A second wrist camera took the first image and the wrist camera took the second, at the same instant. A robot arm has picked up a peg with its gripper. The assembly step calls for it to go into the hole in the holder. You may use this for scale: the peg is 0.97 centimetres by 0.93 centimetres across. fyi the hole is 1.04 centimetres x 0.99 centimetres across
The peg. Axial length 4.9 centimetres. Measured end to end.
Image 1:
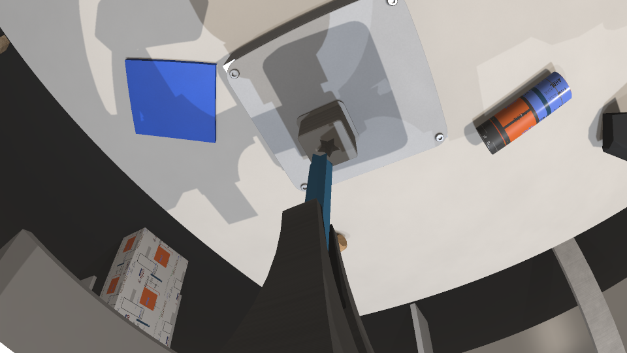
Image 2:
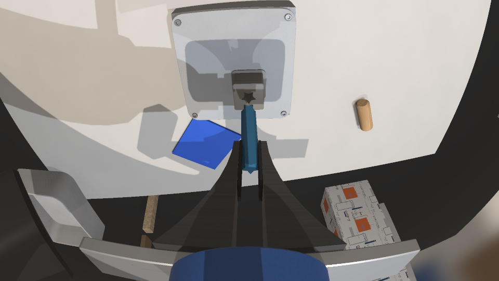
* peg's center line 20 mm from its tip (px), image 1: [317, 192]

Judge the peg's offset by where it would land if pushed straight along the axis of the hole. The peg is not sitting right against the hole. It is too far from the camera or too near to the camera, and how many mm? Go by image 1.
Too far from the camera, by 1.3 mm.

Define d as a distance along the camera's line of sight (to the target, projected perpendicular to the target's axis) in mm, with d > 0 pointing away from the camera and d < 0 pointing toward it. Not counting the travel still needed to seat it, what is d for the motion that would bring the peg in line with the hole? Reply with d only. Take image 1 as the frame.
-1.3
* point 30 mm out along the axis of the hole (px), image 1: [327, 188]
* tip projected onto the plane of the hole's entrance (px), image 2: [248, 101]
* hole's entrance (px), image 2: [248, 97]
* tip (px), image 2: [248, 109]

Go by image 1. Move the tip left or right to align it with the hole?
right

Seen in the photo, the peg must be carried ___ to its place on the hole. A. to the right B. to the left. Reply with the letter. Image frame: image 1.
A
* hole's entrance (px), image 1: [328, 147]

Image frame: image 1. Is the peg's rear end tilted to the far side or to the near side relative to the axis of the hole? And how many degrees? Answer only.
far side, 3°

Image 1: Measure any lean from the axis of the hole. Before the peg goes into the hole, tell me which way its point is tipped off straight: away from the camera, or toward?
Toward
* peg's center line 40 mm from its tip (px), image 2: [250, 154]
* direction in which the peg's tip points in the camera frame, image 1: [0.07, -0.63, 0.77]

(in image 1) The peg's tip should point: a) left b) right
a

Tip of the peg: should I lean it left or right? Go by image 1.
Left.
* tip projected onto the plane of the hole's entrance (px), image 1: [321, 149]
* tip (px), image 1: [320, 161]
